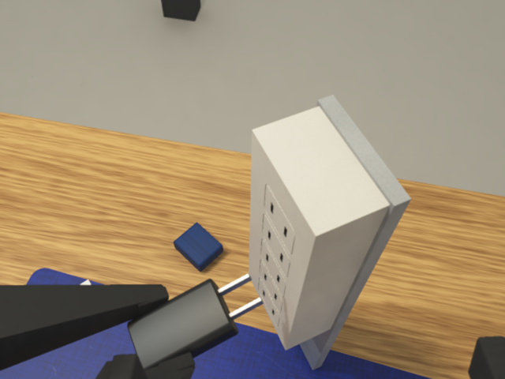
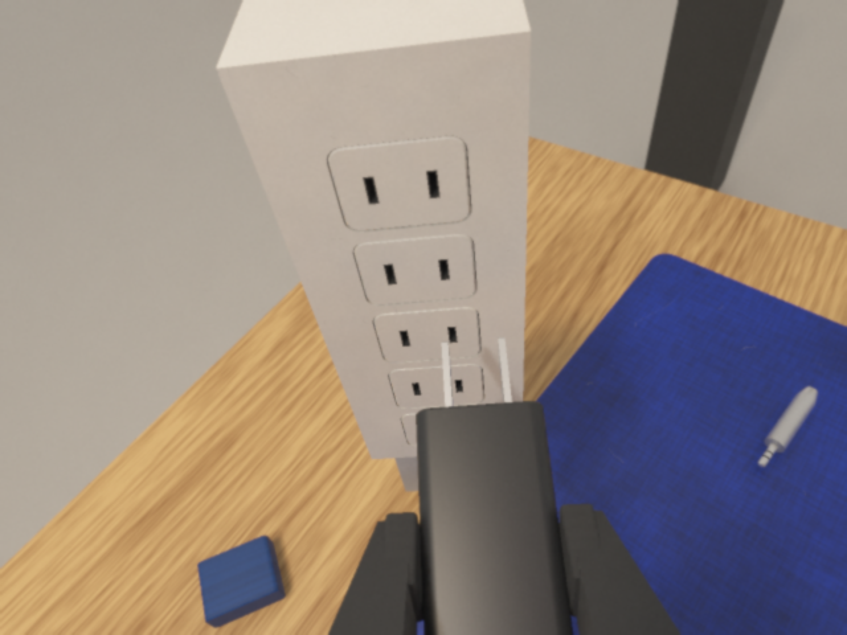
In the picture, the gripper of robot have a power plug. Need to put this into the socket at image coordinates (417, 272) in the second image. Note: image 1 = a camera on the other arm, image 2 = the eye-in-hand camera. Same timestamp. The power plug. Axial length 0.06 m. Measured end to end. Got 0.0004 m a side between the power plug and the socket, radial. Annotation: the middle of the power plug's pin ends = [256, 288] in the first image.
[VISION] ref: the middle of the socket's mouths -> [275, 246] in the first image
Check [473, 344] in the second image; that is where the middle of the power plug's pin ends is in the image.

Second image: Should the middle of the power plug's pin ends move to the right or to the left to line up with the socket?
left

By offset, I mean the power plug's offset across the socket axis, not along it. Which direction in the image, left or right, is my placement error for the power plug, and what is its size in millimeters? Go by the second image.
Right, 12.2 mm

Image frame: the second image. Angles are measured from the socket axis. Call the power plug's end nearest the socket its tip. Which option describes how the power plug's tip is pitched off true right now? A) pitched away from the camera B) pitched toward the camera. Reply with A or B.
B

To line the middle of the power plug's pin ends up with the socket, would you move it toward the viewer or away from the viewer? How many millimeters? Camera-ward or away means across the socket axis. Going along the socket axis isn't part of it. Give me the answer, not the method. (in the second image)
toward, 8.8 mm

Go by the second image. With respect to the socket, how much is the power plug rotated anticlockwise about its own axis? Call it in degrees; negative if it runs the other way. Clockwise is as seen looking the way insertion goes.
0

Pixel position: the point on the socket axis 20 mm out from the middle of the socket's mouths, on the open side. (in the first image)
[236, 262]

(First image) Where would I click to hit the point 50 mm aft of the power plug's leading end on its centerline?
[160, 339]

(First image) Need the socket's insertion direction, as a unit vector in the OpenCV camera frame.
[0.91, -0.35, 0.24]

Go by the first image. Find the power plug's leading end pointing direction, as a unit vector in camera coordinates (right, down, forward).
[0.88, -0.47, 0.04]

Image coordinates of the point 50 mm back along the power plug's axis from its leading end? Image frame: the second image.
[493, 582]

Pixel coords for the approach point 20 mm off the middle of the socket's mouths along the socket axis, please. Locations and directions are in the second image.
[417, 340]

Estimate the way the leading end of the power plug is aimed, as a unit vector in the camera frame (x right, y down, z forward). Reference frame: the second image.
[-0.04, -0.90, 0.44]

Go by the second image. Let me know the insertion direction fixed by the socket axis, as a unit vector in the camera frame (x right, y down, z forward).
[-0.01, -0.77, 0.63]

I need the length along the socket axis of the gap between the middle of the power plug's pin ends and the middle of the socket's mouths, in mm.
15.1 mm

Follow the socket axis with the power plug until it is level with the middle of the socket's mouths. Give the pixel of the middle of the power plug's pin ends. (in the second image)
[469, 294]

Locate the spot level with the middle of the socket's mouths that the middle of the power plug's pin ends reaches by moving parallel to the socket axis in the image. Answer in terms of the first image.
[285, 275]
